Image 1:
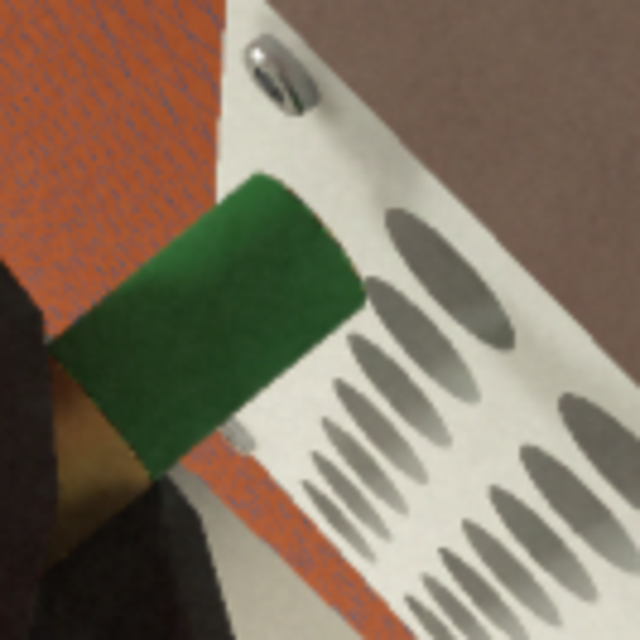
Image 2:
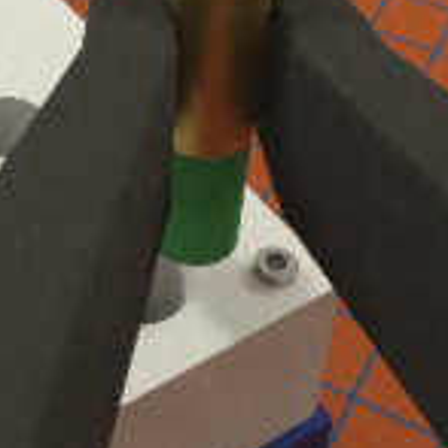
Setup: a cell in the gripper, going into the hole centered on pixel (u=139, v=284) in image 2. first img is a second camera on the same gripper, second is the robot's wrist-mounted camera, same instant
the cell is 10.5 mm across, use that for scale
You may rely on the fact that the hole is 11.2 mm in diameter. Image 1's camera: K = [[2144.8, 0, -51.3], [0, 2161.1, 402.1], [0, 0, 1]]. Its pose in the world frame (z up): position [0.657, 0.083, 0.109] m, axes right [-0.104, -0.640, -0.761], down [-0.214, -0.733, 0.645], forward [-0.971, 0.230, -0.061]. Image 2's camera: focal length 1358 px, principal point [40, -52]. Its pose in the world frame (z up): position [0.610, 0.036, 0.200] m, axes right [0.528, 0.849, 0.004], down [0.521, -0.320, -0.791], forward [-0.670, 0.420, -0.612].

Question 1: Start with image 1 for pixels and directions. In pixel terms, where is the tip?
[313, 235]
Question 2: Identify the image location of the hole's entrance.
[448, 280]
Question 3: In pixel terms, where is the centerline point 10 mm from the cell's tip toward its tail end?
[186, 341]
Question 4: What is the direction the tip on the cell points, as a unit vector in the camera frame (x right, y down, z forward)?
[0.77, -0.63, 0.02]
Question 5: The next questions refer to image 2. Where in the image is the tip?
[192, 234]
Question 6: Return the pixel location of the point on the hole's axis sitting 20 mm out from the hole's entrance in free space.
[148, 164]
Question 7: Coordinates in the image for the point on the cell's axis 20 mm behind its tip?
[206, 104]
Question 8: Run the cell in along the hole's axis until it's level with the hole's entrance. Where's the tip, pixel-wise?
[190, 256]
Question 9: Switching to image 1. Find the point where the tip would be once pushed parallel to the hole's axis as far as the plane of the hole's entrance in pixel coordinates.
[364, 192]
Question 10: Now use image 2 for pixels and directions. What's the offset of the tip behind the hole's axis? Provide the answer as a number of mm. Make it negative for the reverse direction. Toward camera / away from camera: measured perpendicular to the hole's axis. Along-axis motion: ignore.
4.9
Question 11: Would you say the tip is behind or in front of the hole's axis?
behind
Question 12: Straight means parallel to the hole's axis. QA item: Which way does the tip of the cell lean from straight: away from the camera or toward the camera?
The tip leans 2° toward the camera.
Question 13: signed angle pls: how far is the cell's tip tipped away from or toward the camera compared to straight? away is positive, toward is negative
-2°
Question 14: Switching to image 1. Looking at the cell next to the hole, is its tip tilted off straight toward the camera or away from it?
Its tip is tilted off toward the camera.
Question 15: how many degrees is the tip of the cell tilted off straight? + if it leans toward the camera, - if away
+2°
